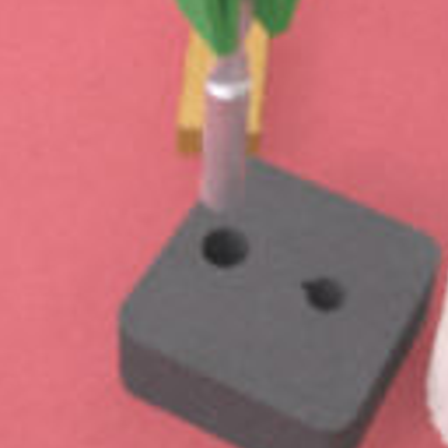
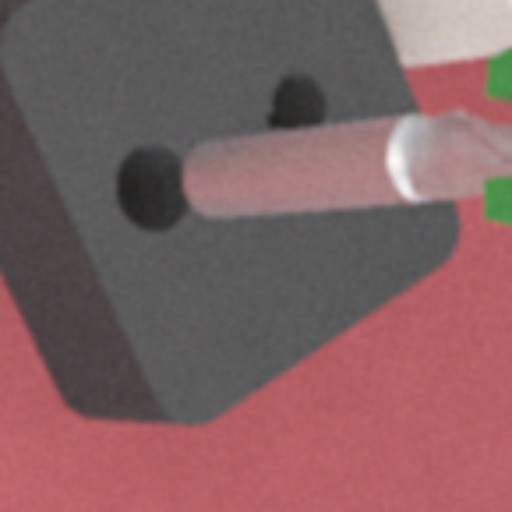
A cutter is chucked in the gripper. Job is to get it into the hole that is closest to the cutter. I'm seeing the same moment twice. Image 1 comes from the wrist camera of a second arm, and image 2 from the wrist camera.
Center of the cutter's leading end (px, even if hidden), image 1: (222, 197)
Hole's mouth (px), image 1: (225, 247)
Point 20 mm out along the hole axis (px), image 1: (228, 173)
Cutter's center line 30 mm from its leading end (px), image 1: (228, 75)
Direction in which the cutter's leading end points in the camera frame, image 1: [-0.13, 0.69, 0.71]
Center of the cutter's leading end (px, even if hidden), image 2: (210, 179)
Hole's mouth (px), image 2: (154, 188)
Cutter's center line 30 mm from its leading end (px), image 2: (432, 156)
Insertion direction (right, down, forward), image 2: [-0.69, -0.02, 0.73]
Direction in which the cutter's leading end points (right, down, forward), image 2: [-0.69, -0.02, 0.72]
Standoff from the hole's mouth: 11.9 mm
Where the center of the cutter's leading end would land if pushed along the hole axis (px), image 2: (138, 186)
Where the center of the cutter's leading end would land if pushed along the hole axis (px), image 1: (220, 240)
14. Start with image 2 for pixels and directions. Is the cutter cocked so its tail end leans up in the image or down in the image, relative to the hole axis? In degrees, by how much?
0 degrees
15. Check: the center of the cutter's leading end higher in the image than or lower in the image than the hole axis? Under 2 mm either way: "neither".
neither
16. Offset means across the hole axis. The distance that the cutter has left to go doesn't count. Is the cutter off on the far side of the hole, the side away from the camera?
No
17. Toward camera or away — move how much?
1.6 mm away from the camera.
